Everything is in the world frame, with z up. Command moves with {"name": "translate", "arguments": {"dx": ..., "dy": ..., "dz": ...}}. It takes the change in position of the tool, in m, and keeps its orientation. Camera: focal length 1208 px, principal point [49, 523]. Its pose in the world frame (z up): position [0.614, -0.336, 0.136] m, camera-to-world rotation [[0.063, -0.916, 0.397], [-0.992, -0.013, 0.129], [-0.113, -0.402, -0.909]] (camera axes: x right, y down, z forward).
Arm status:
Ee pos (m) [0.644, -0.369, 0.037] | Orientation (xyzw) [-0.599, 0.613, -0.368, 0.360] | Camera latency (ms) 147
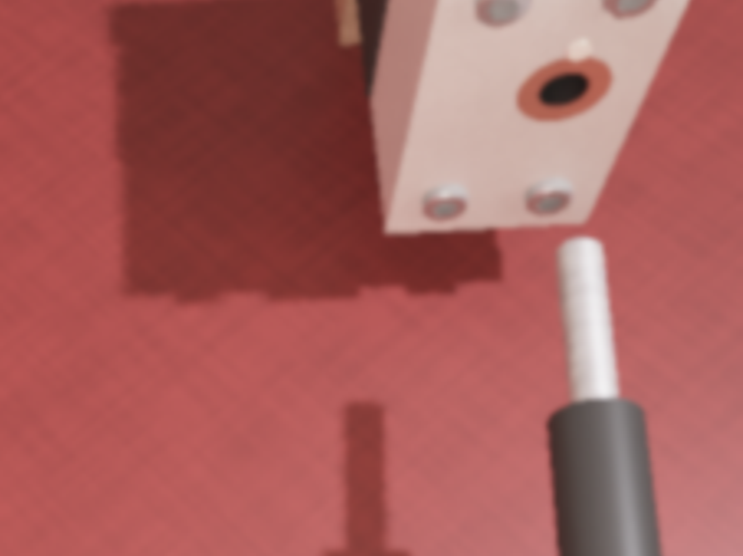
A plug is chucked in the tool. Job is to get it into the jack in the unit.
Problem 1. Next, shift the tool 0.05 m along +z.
{"name": "translate", "arguments": {"dx": 0.000, "dy": 0.000, "dz": 0.050}}
